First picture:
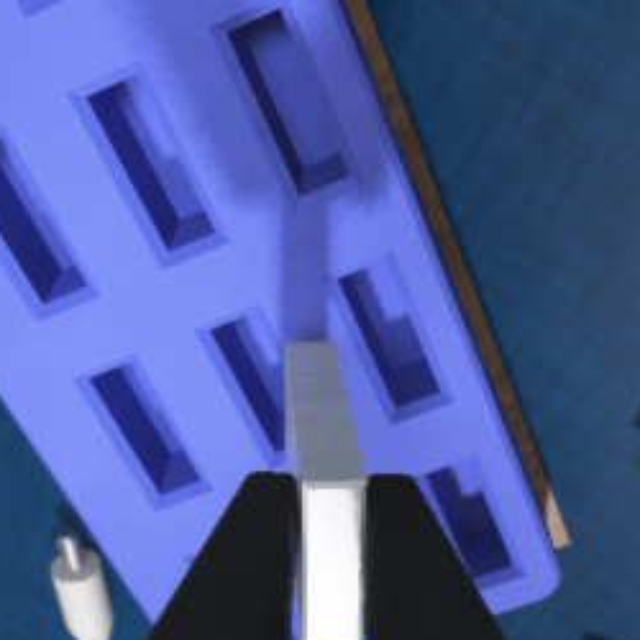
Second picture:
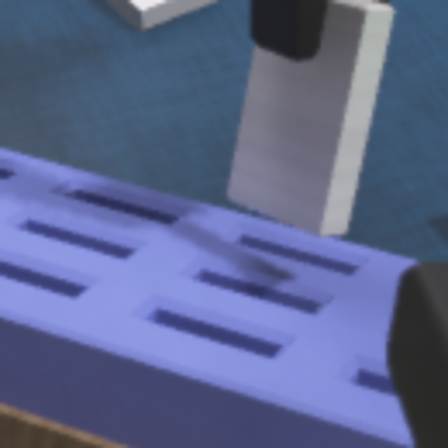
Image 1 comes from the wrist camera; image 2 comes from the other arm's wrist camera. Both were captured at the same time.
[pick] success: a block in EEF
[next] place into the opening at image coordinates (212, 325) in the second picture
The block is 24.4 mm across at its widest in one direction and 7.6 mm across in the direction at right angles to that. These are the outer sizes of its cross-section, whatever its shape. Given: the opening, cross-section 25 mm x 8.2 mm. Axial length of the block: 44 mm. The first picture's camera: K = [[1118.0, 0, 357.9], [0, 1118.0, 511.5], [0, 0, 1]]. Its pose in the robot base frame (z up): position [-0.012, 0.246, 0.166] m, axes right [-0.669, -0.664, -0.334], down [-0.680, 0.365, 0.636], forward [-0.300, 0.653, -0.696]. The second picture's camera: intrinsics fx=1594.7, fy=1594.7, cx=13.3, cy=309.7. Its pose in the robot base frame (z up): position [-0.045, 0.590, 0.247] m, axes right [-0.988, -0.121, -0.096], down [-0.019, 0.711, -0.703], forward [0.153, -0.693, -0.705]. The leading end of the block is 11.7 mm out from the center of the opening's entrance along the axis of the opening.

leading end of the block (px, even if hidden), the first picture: (309, 413)
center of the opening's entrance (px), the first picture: (145, 435)
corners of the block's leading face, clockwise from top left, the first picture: (288, 344), (330, 343), (328, 477), (289, 478)
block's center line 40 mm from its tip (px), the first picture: (331, 555)
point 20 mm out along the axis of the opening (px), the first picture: (126, 500)
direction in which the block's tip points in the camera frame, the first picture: [-0.11, -0.52, 0.85]
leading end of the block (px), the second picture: (284, 217)
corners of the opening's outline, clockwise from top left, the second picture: (140, 314), (158, 299), (285, 337), (270, 353)
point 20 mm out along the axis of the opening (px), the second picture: (228, 223)
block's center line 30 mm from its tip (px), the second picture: (315, 64)
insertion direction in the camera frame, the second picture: [-0.09, 0.90, 0.43]
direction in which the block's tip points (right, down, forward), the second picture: [-0.13, 0.93, 0.35]
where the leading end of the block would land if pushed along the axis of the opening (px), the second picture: (275, 273)
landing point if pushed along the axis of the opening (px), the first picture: (311, 378)
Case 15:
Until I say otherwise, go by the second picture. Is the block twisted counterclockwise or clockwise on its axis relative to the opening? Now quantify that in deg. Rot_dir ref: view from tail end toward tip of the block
clockwise, 24.1 degrees
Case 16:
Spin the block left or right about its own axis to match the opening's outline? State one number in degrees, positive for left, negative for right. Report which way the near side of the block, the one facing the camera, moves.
-24.1
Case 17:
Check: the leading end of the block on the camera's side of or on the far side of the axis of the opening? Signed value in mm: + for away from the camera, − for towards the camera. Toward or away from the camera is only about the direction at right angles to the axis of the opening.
28.4
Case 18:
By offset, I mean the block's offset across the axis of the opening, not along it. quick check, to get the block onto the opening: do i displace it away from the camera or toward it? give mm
toward the camera, 28.4 mm
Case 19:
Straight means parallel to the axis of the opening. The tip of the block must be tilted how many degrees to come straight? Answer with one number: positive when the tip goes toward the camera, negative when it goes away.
-5.7°
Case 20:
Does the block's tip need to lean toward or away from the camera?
It needs to lean away from the camera.
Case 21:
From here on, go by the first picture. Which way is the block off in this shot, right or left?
It's off to the right.
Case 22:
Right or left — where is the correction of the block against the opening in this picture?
Left
